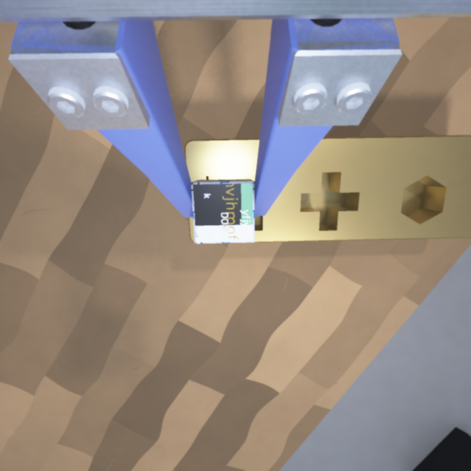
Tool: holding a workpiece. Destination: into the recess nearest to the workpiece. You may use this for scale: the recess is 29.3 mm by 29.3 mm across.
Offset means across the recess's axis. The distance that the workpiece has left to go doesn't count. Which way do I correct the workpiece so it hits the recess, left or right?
right
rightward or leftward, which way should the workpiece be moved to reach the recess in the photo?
rightward
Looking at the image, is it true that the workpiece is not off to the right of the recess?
Yes
